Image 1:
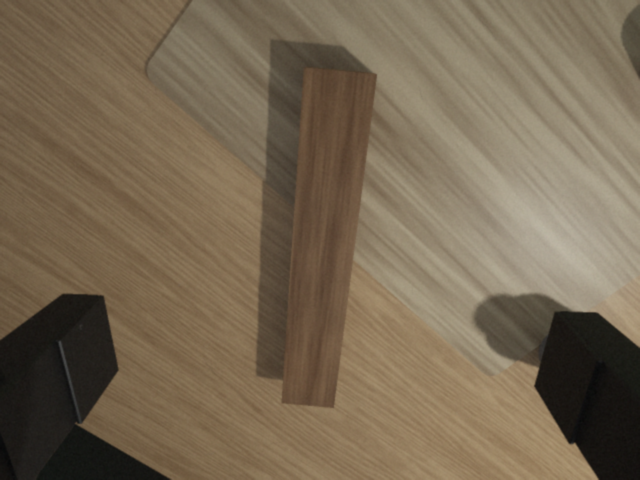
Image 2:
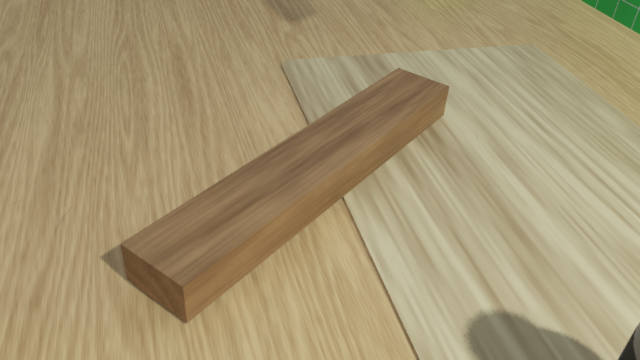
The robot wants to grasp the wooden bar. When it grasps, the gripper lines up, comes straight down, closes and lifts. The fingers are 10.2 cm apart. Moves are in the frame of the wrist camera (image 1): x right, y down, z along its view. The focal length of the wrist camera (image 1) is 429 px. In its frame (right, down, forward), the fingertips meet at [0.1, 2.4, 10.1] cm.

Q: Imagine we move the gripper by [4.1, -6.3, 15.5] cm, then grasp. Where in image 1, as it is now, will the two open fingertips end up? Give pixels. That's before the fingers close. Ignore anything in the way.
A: [305, 172] and [477, 177]

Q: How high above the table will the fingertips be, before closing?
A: 0.7 cm

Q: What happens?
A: A finger hits the wooden bar on the way in.

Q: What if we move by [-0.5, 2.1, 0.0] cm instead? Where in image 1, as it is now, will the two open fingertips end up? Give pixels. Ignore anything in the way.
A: [89, 423] and [520, 441]
